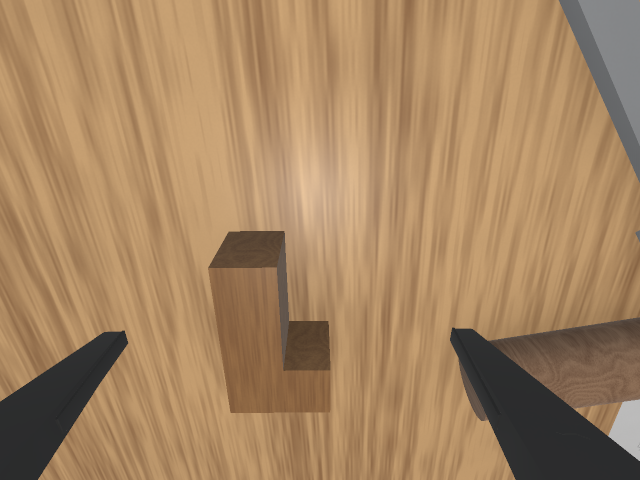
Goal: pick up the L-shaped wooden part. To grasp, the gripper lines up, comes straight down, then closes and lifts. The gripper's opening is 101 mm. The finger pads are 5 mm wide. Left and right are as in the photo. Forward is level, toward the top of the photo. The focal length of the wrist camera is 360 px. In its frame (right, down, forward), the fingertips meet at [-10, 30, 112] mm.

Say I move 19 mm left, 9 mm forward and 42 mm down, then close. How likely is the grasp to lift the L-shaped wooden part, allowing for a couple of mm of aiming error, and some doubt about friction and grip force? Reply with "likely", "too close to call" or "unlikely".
too close to call

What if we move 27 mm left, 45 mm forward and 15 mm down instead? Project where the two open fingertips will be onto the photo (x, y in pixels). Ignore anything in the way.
[26, 184] and [366, 181]

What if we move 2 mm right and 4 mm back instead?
[135, 345] and [455, 343]

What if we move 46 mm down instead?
[179, 264] and [414, 262]

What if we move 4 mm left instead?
[113, 336] and [436, 333]

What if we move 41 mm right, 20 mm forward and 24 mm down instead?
[263, 245] and [553, 242]

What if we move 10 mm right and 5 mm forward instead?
[156, 323] and [486, 320]
